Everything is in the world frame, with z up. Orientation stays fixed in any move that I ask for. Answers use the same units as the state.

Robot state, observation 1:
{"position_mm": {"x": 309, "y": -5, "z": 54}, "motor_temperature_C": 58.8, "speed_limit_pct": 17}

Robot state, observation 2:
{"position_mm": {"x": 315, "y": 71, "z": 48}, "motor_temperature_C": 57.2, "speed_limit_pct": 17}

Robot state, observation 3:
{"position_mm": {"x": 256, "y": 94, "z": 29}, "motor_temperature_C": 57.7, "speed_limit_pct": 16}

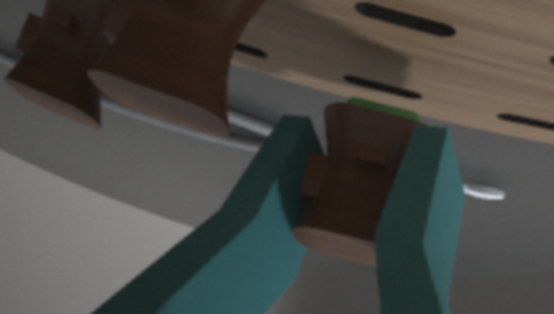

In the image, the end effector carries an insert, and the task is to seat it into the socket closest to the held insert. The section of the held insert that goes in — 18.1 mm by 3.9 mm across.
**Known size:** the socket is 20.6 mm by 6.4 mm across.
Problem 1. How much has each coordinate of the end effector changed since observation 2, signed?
{"x": -59, "y": 23, "z": -19}
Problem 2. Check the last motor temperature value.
57.7 C
